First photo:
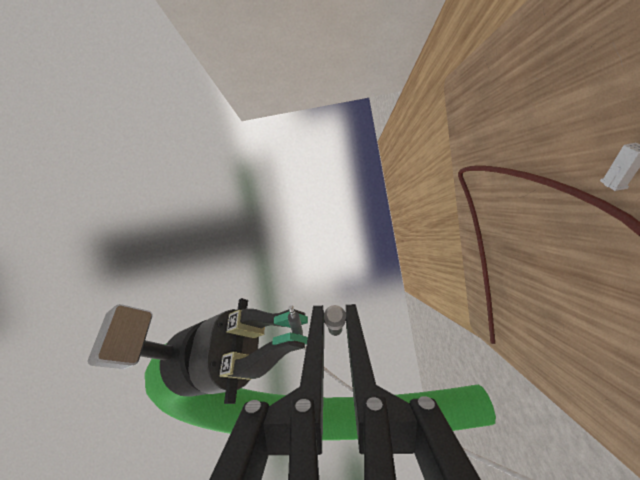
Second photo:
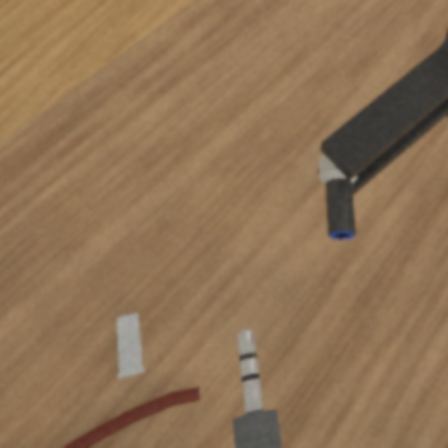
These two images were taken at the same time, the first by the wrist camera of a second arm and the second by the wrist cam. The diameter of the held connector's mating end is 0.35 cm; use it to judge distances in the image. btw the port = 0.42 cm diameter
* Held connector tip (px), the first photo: (290, 306)
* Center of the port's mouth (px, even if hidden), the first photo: (335, 328)
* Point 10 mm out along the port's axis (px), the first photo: (335, 333)
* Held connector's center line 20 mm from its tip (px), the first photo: (294, 320)
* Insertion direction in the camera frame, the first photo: [-0.06, -0.54, -0.84]
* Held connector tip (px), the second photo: (244, 330)
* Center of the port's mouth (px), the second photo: (342, 235)
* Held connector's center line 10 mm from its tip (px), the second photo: (251, 389)
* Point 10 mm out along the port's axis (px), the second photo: (344, 274)
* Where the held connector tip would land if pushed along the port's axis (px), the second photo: (250, 192)
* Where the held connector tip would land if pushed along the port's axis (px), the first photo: (284, 290)
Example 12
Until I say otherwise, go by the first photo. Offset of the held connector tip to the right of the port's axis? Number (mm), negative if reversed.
-23
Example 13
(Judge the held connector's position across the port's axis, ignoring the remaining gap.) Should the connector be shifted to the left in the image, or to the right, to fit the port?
It should be shifted to the right.
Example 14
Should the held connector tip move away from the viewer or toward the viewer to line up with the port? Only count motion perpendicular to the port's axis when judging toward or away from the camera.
Toward
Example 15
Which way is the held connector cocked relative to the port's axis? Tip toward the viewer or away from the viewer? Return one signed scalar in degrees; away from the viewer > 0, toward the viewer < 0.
10
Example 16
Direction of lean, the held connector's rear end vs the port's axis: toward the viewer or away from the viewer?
Toward
